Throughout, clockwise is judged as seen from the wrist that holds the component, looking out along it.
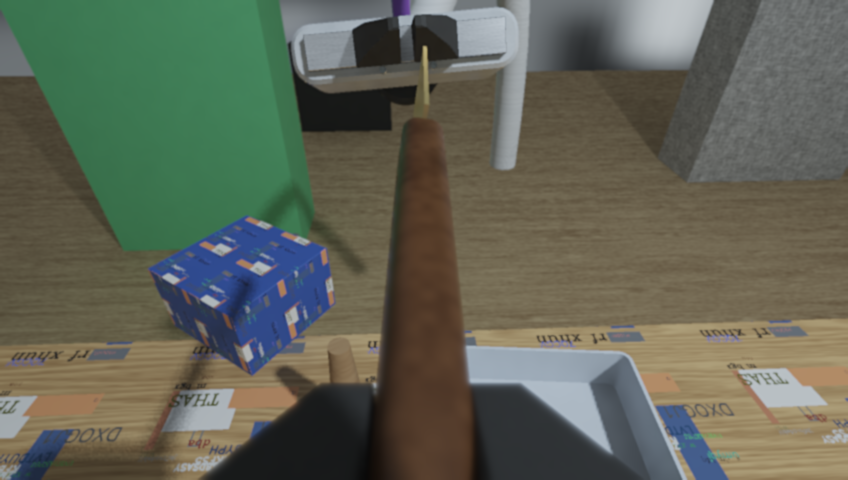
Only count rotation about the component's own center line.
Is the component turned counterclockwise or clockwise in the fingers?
Clockwise

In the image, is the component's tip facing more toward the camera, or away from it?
Away
